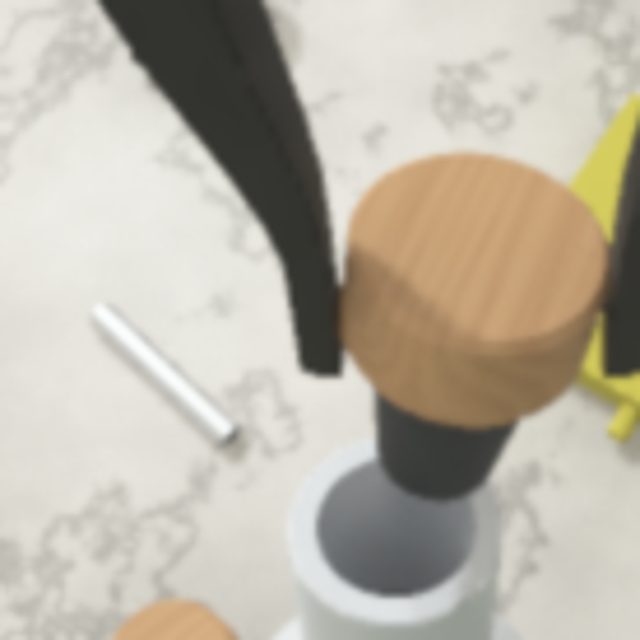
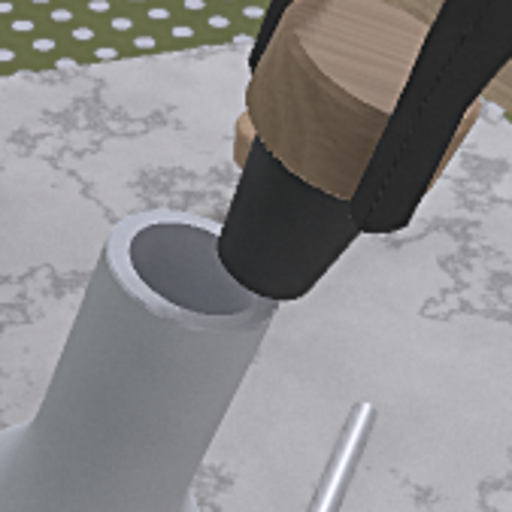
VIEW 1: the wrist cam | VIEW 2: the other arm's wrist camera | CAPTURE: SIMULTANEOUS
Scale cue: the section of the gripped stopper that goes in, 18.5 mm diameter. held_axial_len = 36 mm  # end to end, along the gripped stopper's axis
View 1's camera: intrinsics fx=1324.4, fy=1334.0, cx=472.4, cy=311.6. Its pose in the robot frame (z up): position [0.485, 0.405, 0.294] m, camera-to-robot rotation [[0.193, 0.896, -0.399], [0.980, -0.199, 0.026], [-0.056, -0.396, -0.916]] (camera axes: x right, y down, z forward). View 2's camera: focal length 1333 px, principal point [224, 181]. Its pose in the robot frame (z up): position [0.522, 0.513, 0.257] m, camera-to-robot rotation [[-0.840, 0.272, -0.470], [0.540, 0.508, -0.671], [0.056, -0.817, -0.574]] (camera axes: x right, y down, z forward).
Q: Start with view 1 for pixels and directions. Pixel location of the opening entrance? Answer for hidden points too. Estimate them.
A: [396, 524]
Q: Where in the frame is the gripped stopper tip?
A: [436, 448]
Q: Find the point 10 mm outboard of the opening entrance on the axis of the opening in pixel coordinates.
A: [396, 478]
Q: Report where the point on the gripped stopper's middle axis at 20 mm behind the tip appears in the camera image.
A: [460, 343]
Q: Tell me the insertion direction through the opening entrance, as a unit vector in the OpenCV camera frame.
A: [-0.04, 0.63, 0.77]
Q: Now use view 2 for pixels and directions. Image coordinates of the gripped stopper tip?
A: [265, 260]
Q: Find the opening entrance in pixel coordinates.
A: [195, 267]
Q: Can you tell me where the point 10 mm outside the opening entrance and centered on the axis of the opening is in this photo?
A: [220, 210]
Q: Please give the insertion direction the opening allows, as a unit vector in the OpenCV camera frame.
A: [-0.34, 0.78, 0.53]
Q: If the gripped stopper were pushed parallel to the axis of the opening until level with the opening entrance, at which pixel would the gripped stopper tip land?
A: [251, 290]
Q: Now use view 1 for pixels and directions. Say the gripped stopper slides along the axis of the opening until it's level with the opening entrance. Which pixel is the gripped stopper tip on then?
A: [435, 473]
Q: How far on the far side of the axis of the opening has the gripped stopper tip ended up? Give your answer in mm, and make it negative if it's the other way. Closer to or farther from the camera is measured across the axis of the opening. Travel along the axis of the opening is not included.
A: 7
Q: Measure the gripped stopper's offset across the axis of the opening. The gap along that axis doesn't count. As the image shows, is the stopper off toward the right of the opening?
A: Yes
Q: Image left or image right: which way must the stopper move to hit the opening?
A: Image left
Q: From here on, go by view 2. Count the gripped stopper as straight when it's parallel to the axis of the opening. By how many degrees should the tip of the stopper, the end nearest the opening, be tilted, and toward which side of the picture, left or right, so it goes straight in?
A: 4° to the right
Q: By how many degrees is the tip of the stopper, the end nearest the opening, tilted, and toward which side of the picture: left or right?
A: 4° to the left
